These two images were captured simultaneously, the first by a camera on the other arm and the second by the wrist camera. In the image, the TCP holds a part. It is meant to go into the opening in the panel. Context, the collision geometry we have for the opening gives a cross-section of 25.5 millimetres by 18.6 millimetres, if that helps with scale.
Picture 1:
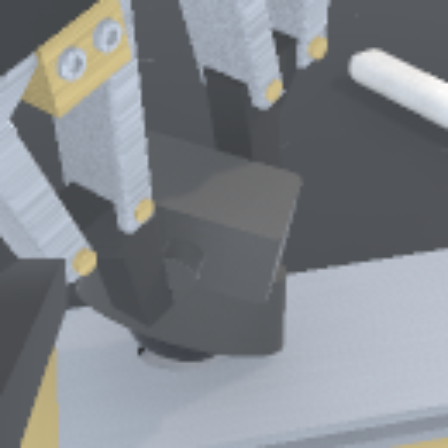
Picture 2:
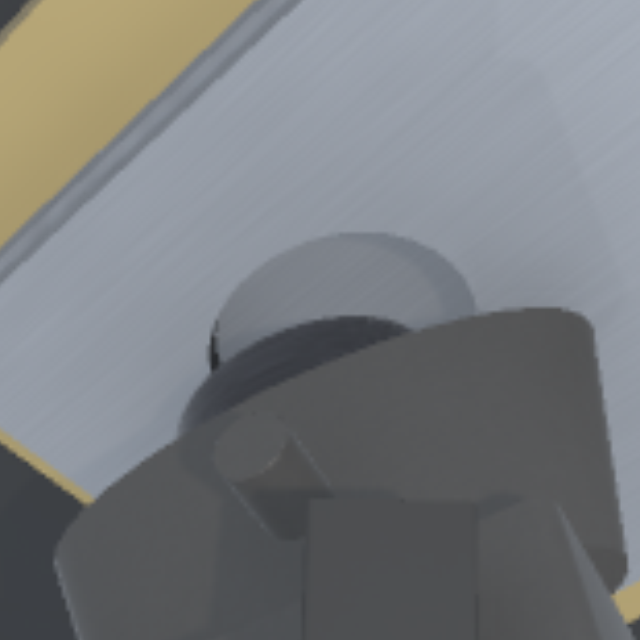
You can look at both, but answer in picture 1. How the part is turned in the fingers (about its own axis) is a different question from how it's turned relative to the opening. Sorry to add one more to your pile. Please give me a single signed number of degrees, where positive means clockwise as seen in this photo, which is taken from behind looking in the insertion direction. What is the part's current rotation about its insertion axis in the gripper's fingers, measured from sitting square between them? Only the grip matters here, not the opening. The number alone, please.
-23.1
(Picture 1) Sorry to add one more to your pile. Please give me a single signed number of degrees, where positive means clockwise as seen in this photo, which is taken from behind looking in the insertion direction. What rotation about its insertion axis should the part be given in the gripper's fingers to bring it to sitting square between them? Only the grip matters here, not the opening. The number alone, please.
23.1
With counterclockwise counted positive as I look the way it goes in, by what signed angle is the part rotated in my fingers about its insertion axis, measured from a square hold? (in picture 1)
23.1°
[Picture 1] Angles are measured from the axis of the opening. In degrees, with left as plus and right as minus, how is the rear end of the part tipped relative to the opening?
-12.4°
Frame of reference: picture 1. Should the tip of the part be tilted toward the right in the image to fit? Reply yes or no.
yes
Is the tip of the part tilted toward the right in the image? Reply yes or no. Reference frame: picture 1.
no
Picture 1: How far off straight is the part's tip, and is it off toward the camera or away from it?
16.0°, away from the camera
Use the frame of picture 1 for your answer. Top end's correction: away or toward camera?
away
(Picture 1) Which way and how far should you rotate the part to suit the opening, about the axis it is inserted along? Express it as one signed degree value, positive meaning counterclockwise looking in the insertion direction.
+22.0°
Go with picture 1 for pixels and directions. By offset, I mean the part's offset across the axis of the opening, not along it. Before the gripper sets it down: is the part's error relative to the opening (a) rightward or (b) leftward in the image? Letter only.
b
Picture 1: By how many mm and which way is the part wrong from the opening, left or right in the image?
3.7 mm left
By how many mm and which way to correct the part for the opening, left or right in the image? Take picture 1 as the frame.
3.7 mm right
